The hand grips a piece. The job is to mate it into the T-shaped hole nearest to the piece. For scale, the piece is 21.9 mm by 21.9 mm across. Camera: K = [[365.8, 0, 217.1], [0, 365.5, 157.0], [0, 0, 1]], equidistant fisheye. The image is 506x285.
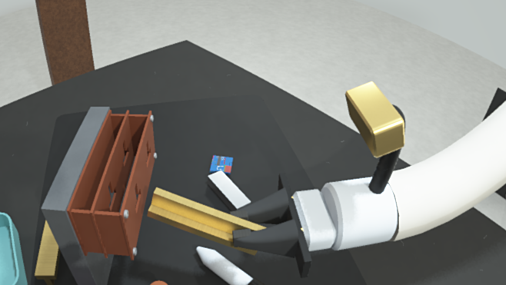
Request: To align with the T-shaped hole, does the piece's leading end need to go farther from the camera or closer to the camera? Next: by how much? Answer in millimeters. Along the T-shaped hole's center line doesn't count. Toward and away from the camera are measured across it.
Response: Can't tell exactly from this view: somewhere between 11.0 mm closer and 6.0 mm farther. I'd look again from closer, or from another side.

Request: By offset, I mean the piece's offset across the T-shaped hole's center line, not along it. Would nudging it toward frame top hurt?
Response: No

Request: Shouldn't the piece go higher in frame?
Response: Yes

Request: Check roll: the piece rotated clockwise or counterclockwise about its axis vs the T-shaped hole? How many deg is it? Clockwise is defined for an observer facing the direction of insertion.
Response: 0°

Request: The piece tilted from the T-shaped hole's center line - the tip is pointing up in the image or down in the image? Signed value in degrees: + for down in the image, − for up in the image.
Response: -18

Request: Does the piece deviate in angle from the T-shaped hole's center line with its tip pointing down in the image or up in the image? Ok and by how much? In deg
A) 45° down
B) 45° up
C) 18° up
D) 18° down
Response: C

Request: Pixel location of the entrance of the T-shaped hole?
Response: [137, 194]

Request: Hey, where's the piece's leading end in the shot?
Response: [153, 198]

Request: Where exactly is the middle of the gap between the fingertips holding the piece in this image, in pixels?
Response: [231, 229]

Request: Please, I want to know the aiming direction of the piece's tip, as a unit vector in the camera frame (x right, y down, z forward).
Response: [-0.94, -0.34, 0.02]

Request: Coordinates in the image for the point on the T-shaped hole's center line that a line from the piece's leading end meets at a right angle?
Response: [153, 195]

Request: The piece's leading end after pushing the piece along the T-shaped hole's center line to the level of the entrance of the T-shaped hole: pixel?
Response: [136, 197]
